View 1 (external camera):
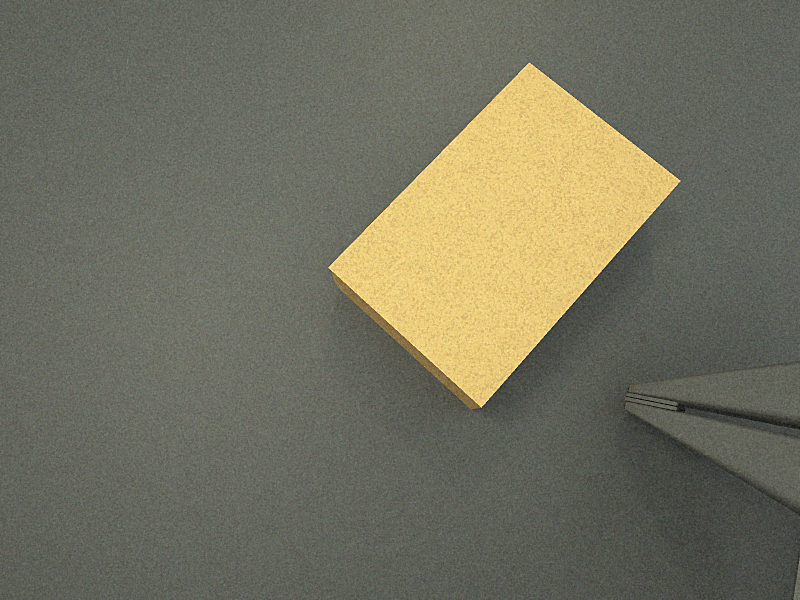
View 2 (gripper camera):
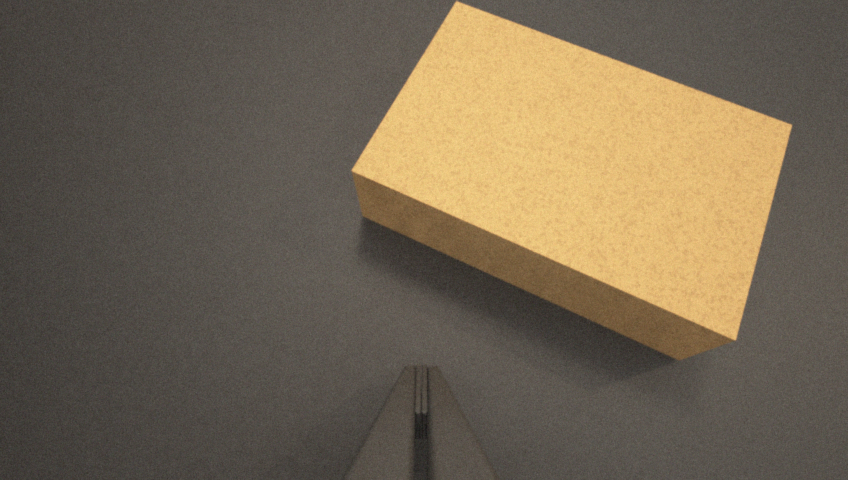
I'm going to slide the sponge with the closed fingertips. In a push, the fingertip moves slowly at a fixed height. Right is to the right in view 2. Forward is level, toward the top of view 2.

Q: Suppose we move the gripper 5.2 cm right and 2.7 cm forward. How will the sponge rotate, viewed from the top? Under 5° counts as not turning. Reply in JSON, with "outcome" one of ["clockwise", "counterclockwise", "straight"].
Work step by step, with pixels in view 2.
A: The push goes from [421, 377] to [622, 270].
In view 2, it goes mostly right.
The center of mass is at [563, 173]. Projected to the push's height, it's at [558, 182].
The push's line passes below the center of mass.
Pushing right, below the center of mass, turns it counterclockwise.
Answer: {"outcome": "counterclockwise"}
